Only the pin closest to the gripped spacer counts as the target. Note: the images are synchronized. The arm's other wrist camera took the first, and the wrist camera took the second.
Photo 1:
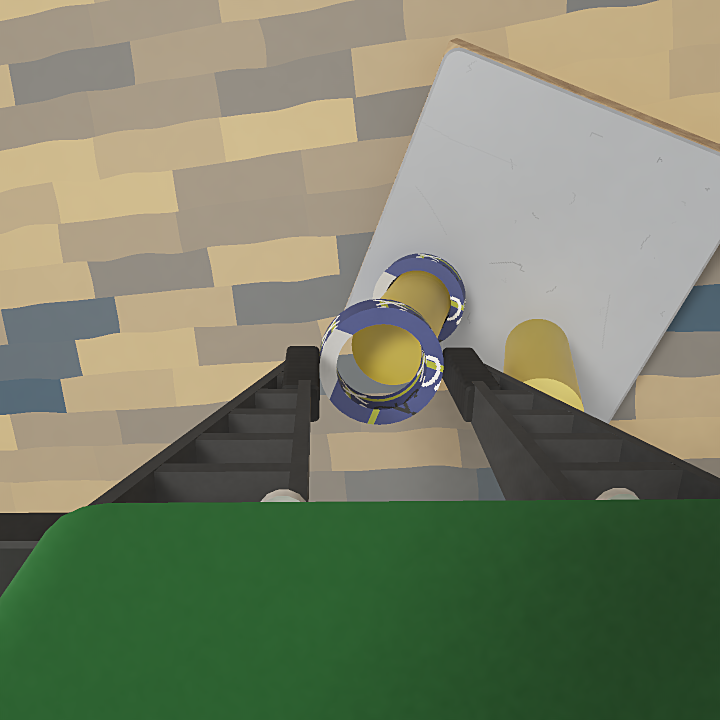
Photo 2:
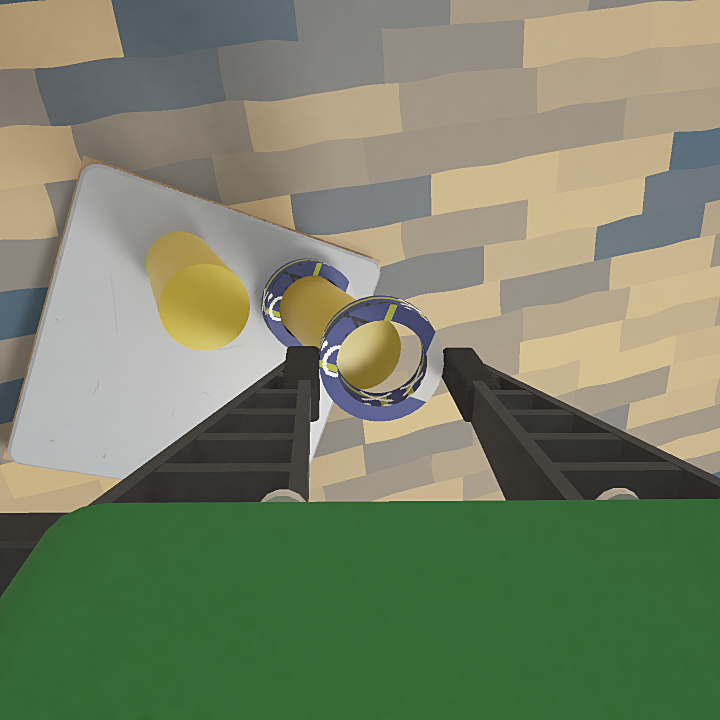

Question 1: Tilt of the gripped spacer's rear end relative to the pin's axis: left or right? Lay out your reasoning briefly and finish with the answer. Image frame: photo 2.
Leading end at (378, 352)
10 mm back along its center line: (382, 368)
If it were straight, that would be at (396, 367)
The difference has a component of 12.9 px left
At about 4.48 px/mm, that's 12.9 / 4.48 = 2.9 mm
Its rear end leans asin(2.9 / 10) = 17° that way, so its leading end points right
Answer: Left

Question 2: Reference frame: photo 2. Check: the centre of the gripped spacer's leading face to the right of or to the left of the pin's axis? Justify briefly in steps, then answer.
Leading end at (378, 352), pin at (364, 352)
Gap along the axis ≈ 3.9 mm
Pushed straight on, it lands at (372, 347)
Its miss has a component of 7.8 px right
Scale that way ≈ 4.14 px/mm
Offset = 7.8 / 4.14 = 1.9 mm
Answer: Right

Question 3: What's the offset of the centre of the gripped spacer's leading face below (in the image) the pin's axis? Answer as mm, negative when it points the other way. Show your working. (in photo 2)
Leading end at (378, 352), pin at (364, 352)
Gap along the axis ≈ 3.9 mm
Pushed straight on, it lands at (372, 347)
Its miss has a component of 3.6 px toward the top of the picture
Scale that way ≈ 4.19 px/mm
Offset = 3.6 / 4.19 = 0.9 mm
Answer: -0.9

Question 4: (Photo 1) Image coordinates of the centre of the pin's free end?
(390, 347)

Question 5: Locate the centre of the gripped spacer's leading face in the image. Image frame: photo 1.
(378, 356)

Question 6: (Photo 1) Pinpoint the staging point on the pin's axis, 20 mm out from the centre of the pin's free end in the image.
(371, 378)

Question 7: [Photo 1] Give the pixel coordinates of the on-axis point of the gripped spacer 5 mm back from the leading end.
(380, 363)

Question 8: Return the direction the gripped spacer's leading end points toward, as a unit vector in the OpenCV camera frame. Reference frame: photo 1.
[-0.06, -0.33, 0.94]

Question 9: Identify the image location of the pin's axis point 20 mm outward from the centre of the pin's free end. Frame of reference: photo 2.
(400, 382)

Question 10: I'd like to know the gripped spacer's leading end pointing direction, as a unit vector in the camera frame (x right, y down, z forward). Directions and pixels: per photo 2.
[-0.06, -0.33, 0.94]

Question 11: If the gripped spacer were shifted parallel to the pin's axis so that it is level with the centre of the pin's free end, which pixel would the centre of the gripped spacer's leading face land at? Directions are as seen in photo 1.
(382, 350)
